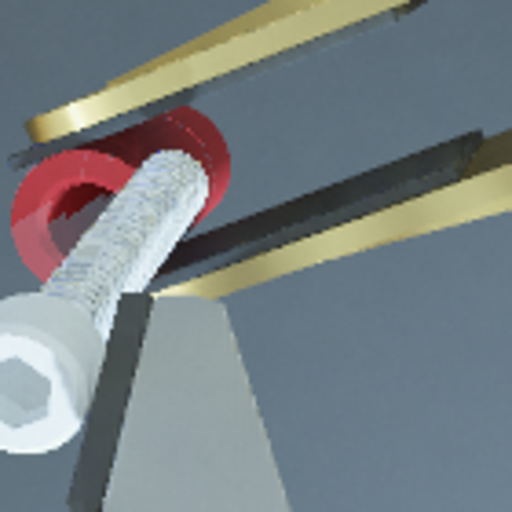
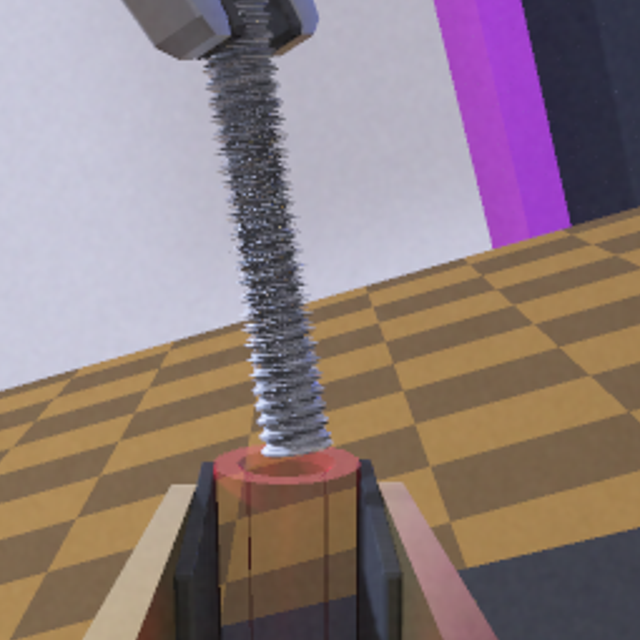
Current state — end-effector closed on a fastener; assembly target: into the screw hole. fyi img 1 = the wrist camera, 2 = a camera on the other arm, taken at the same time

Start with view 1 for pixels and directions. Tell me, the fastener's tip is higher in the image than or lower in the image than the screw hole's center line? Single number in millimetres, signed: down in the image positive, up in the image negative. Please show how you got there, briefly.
Tip at (174, 182), screw hole at (86, 225)
Gap along the axis ≈ 3.7 mm
Pushed straight in, it lands at (182, 176)
Its miss has a component of 48.9 px up in the image
Scale that way ≈ 11.5 px/mm
Offset = 48.9 / 11.5 = 4.3 mm
Answer: -4.3

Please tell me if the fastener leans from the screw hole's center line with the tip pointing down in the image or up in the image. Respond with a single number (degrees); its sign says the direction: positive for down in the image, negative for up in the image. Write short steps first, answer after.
Tip at (174, 182)
30 mm back along its center line: (72, 316)
If it were straight, that would be at (95, 245)
The difference has a component of 72.7 px down in the image
At about 14.0 px/mm, that's 72.7 / 14.0 = 5.2 mm
Its tail end leans asin(5.2 / 30) = 10° that way, so its tip points up in the image
Answer: -10

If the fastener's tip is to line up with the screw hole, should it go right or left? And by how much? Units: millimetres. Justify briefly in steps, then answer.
Tip at (174, 182), screw hole at (86, 225)
Gap along the axis ≈ 3.7 mm
Pushed straight in, it lands at (182, 176)
Its miss has a component of 98.2 px right
Scale that way ≈ 11.58 px/mm
Offset = 98.2 / 11.58 = 8.5 mm
Answer: 8.5 mm left

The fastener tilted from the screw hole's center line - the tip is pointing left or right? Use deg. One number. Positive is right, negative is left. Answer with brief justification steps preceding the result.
Tip at (174, 182)
30 mm back along its center line: (72, 316)
If it were straight, that would be at (95, 245)
The difference has a component of 28.3 px left
At about 14.22 px/mm, that's 28.3 / 14.22 = 2.0 mm
Its tail end leans asin(2.0 / 30) = 4° that way, so its tip points right
Answer: 4

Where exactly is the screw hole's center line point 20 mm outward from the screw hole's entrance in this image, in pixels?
(27, 268)

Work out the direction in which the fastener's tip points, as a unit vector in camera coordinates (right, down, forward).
[0.07, -0.40, 0.91]

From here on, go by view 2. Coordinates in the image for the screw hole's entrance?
(286, 462)

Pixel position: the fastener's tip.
(297, 450)

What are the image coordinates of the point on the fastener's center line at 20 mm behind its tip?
(260, 200)

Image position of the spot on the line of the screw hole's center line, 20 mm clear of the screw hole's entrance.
(284, 233)

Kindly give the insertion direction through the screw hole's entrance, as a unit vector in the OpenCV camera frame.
[0.01, 0.94, 0.35]

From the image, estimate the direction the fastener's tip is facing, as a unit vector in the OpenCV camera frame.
[0.15, 0.96, 0.23]

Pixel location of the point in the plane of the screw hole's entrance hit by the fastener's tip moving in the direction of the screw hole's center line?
(298, 494)

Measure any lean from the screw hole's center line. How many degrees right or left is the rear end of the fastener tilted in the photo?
8° left.

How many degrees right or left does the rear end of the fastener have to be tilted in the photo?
8° right.

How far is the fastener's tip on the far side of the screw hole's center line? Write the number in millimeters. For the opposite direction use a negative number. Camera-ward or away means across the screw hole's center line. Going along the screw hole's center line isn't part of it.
-9.4

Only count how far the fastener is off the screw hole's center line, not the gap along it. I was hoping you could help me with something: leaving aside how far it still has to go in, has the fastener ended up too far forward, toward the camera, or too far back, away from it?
forward

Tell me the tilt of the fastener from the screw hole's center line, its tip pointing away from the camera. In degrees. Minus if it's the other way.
-7

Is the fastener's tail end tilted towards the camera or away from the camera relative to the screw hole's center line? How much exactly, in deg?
7° away
